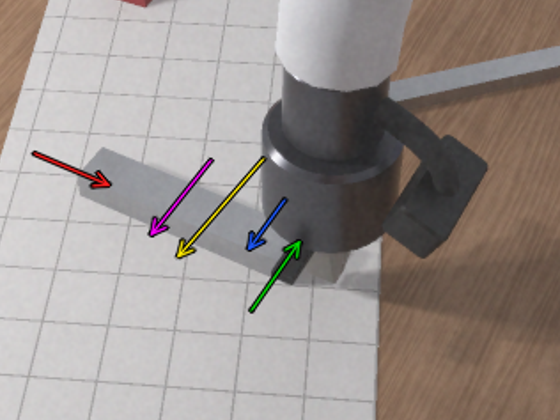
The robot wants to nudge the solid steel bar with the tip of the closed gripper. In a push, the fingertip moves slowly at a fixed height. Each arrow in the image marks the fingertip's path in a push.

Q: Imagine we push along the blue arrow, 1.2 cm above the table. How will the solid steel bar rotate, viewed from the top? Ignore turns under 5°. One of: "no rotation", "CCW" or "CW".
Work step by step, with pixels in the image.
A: The push goes from [284, 199] to [249, 248].
In the image, it goes mostly down.
The center of mass is at [192, 213].
The push's line passes right of the center of mass.
Pushing down, right of the center of mass, turns it clockwise.
Answer: CW
